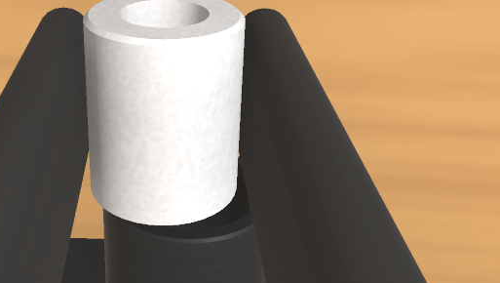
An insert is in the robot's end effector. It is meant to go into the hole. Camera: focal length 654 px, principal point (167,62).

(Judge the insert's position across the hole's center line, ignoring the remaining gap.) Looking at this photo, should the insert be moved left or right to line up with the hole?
It should be moved right.
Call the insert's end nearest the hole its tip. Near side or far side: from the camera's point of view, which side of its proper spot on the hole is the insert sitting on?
Near side
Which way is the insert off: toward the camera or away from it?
Toward the camera, 3 mm.
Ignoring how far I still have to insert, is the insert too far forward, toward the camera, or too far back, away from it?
It's too far forward.
